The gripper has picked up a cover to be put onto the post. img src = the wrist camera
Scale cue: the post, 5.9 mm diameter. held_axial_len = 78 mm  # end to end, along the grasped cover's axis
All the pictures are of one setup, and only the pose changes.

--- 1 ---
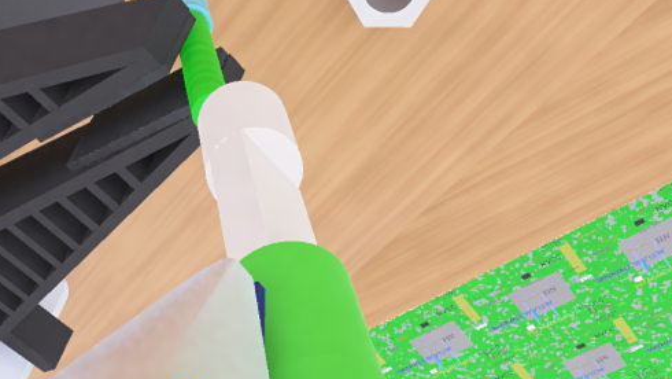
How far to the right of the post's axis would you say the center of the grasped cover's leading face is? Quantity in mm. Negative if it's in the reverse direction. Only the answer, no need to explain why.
+3.7
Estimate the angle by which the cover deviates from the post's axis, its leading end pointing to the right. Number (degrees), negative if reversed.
+1
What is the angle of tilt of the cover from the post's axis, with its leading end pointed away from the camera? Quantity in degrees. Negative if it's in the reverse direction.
-1
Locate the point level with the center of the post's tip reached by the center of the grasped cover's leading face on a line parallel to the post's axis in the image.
(233, 93)
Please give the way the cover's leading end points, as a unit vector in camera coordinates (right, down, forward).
[-0.17, -0.62, 0.77]

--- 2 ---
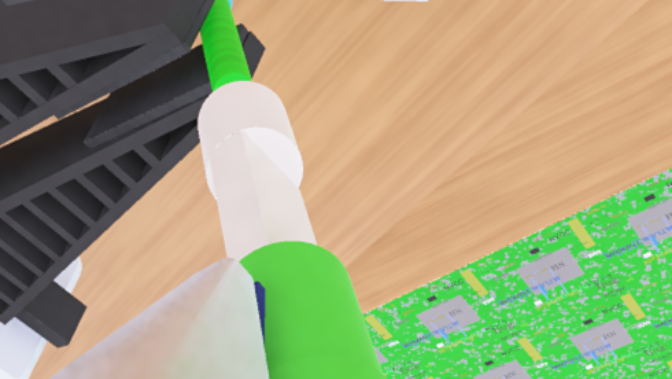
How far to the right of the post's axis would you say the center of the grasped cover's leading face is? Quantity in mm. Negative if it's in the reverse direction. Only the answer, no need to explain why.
+0.1
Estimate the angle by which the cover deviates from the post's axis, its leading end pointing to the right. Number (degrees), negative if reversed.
0
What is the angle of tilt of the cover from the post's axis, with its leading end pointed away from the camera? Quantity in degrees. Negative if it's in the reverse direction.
0
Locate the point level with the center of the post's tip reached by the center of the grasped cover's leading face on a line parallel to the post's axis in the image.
(234, 92)
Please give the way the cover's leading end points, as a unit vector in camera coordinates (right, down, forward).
[-0.17, -0.62, 0.77]

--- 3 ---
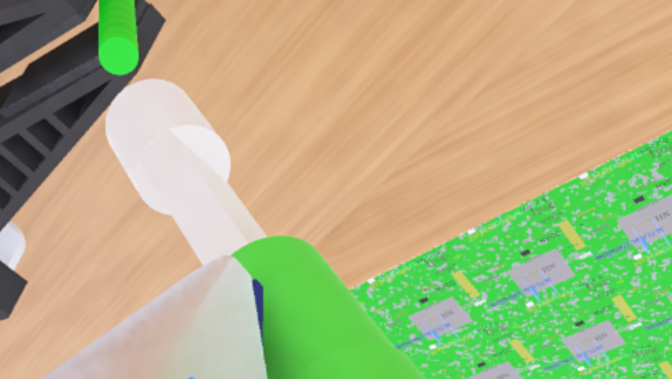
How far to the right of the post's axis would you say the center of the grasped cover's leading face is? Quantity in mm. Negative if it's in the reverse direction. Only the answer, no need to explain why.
+3.7
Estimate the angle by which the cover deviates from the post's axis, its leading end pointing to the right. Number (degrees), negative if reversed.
-14
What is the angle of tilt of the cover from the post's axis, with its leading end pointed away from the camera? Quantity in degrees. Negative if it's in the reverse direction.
-1
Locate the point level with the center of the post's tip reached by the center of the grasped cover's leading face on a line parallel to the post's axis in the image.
(143, 48)
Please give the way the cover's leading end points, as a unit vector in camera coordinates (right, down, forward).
[-0.41, -0.59, 0.70]

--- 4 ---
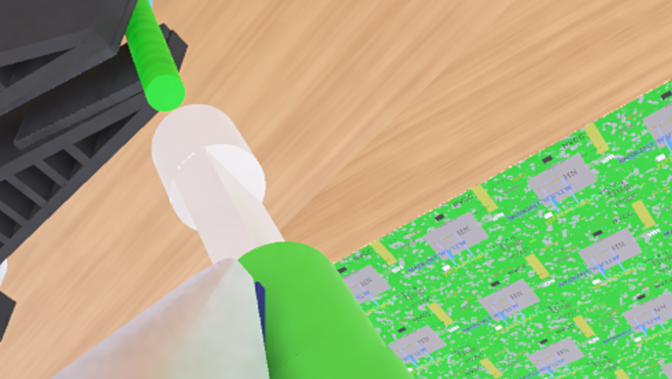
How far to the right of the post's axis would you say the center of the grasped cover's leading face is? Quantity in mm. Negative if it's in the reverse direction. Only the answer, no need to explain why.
+1.2
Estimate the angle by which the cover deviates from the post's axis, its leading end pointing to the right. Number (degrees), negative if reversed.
-3
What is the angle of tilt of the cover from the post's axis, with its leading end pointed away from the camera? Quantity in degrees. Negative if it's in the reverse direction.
+5
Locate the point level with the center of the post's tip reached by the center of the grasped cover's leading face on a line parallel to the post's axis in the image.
(172, 88)
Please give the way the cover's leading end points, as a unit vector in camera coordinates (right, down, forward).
[-0.30, -0.55, 0.78]
